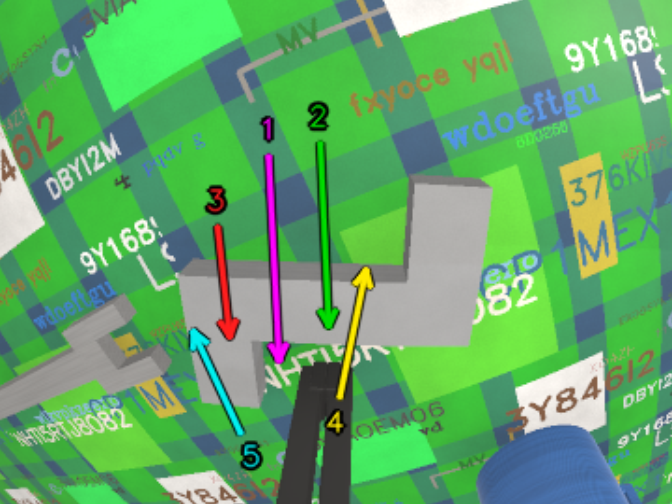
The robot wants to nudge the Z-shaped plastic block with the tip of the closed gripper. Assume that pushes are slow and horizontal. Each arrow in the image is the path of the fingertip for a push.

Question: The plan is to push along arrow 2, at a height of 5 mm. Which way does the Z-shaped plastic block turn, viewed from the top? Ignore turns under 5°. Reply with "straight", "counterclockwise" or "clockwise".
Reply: straight
